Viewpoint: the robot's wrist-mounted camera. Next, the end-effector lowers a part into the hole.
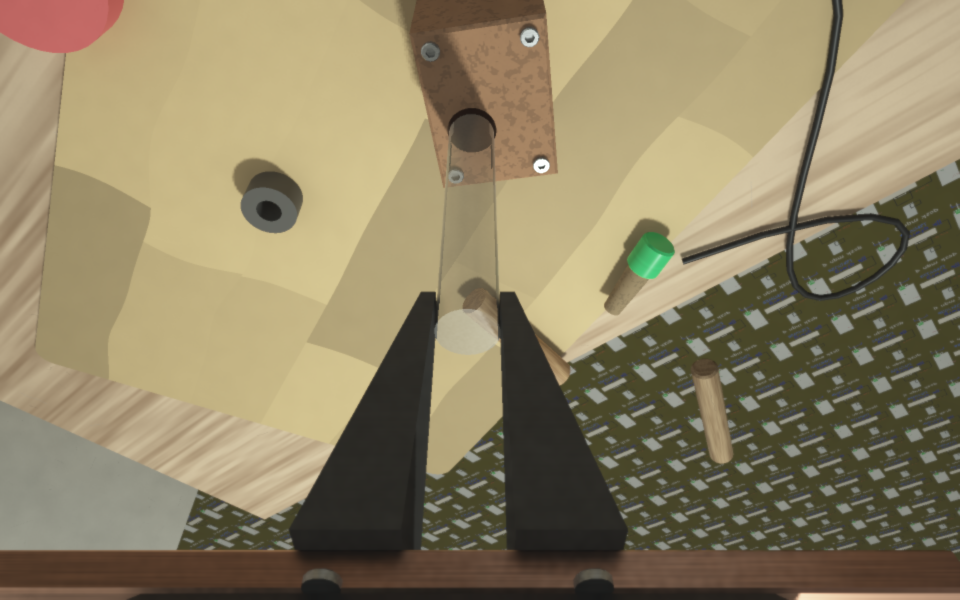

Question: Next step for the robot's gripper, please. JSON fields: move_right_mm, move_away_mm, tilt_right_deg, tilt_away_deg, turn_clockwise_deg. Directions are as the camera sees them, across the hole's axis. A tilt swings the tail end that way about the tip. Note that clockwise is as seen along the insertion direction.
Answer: {"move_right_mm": 0.1, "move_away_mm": 0.0, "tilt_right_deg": 0, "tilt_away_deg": 0, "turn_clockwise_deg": 0}
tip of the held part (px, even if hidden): [471, 133]
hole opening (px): [471, 130]
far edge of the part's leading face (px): [471, 151]
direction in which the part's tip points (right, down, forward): [0.00, -0.69, 0.73]
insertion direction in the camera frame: [0.00, -0.69, 0.73]
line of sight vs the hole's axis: 28 degrees
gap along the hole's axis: 2.0 mm
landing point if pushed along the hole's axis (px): [471, 130]
